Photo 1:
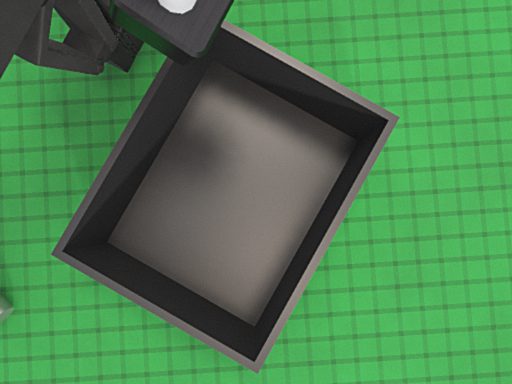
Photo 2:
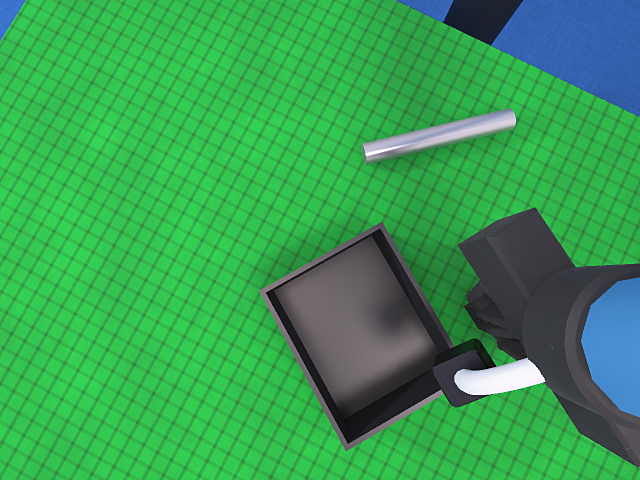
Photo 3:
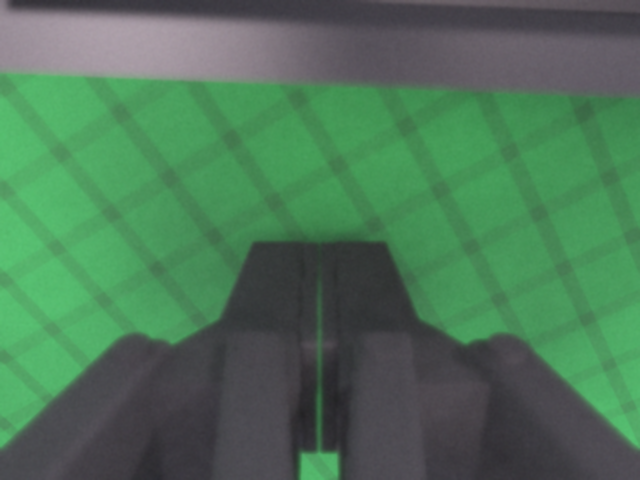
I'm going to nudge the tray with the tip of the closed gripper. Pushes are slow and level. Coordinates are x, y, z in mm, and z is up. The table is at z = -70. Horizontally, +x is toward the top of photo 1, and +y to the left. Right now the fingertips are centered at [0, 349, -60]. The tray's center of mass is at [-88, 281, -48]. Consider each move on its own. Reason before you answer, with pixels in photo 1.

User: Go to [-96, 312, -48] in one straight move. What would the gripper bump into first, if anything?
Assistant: Path of the gripper's tip: [122, 48] to [177, 203]
Height above the table: 10 mm to 22 mm
After 41 mm, a finger hits the tray at [123, 144].
Answer: The tray

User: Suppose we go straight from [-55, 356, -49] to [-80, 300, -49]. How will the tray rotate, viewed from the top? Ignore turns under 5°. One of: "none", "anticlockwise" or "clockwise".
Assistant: Center of mass: [231, 189]
Path: [102, 133] to [199, 176]
The line of the push goes through the center of mass.
That leaves almost no lever to turn it.
Answer: none

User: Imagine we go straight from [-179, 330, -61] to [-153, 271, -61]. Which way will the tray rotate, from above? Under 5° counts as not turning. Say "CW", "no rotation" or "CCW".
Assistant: Center of mass: [231, 189]
Path: [150, 343] to [248, 298]
Looking along the push, its line passes 63 mm right of the center of mass.
Pushing on the right turns it counterclockwise.
Answer: CCW

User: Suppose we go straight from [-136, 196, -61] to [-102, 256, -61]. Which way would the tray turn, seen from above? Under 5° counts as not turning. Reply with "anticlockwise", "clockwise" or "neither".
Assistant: Center of mass: [231, 189]
Path: [373, 270] to [273, 213]
The line of the push goes through the center of mass.
That leaves almost no lever to turn it.
Answer: neither
